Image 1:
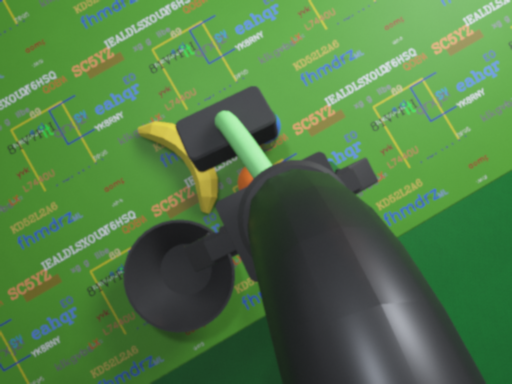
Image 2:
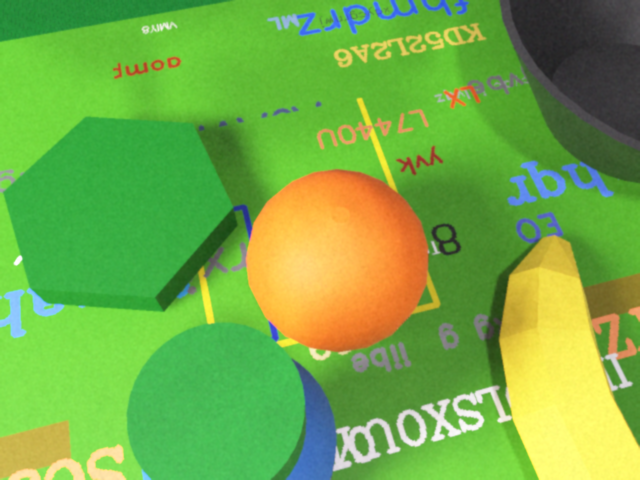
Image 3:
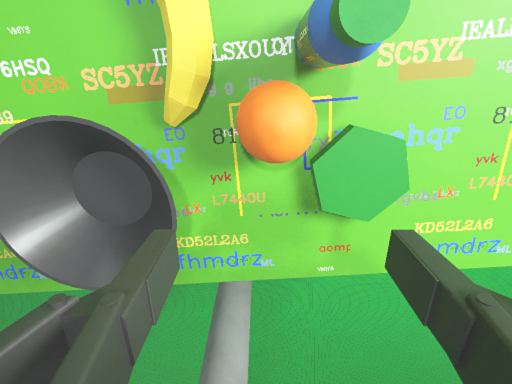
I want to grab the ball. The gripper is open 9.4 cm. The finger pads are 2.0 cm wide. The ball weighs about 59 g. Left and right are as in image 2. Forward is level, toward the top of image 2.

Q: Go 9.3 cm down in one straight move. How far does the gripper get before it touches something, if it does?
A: All the way
